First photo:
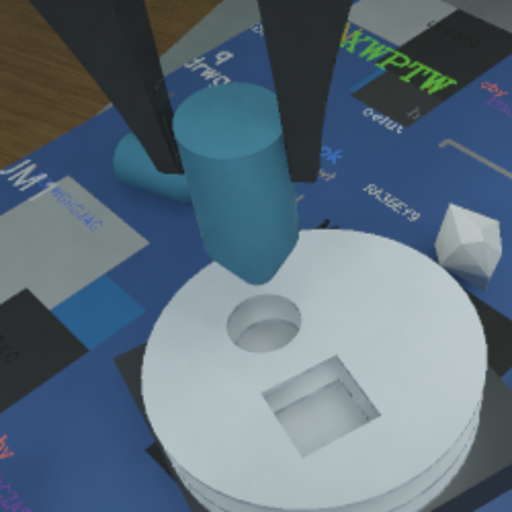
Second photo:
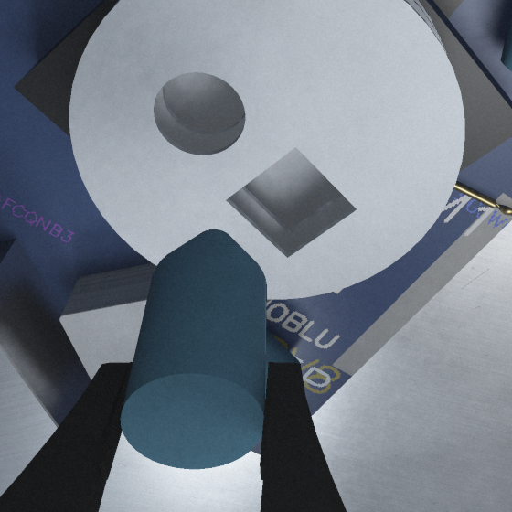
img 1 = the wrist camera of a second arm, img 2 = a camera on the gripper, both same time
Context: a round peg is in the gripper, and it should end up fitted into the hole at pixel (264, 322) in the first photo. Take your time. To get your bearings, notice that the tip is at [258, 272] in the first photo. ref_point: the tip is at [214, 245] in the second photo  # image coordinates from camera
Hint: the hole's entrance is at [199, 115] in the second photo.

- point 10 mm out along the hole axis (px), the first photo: [259, 305]
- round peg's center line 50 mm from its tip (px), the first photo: [233, 139]
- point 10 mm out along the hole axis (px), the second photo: [194, 129]
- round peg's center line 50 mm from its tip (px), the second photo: [196, 398]
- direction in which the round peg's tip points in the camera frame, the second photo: [-0.05, -0.51, 0.86]
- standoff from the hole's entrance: 45.4 mm
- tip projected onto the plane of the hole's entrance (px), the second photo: [233, 161]
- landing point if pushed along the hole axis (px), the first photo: [278, 360]
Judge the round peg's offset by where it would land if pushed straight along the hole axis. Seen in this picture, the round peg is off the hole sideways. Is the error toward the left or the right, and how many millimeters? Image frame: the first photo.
Toward the right, 2.0 mm
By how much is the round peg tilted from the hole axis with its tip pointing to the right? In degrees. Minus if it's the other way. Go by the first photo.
-2
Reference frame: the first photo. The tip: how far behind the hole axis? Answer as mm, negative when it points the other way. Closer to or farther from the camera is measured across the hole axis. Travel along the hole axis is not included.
-18.3
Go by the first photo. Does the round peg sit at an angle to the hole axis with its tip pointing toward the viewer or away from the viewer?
away
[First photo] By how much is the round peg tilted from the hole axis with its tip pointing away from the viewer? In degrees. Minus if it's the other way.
3
